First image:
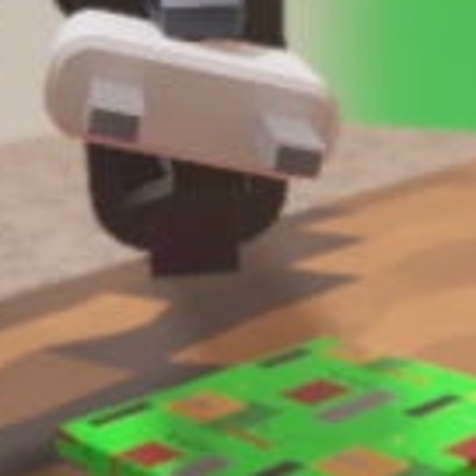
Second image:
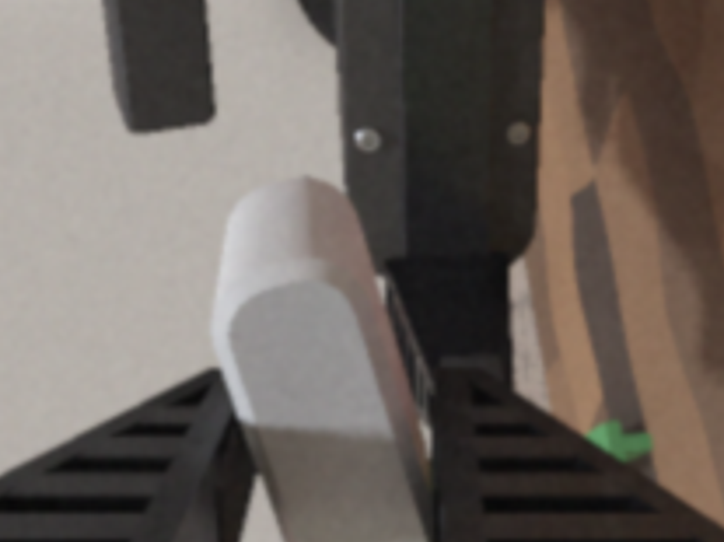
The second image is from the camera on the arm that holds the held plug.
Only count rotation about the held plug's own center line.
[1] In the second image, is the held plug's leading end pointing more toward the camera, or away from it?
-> Away
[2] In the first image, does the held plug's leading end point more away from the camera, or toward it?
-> Toward
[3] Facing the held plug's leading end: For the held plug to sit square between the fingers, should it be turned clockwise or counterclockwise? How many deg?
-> 15° counterclockwise
